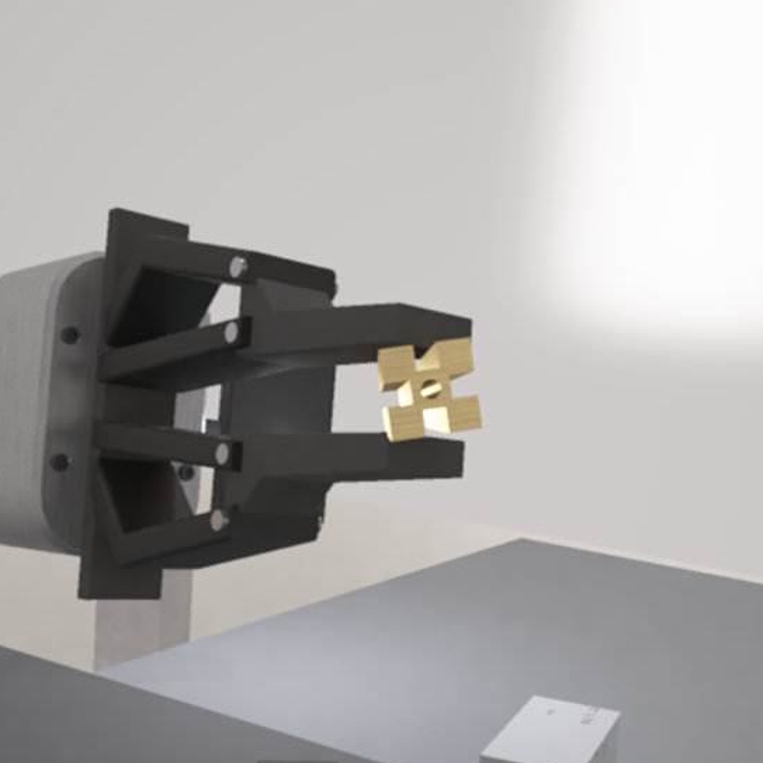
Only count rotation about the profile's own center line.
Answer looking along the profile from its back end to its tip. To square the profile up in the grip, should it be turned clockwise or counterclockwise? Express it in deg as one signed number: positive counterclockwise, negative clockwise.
12
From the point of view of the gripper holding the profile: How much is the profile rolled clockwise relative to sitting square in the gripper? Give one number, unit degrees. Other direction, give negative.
12
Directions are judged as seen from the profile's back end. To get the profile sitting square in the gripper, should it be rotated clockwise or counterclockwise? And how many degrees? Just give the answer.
12° counterclockwise
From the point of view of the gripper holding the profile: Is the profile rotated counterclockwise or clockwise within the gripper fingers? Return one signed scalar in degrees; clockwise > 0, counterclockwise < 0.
12
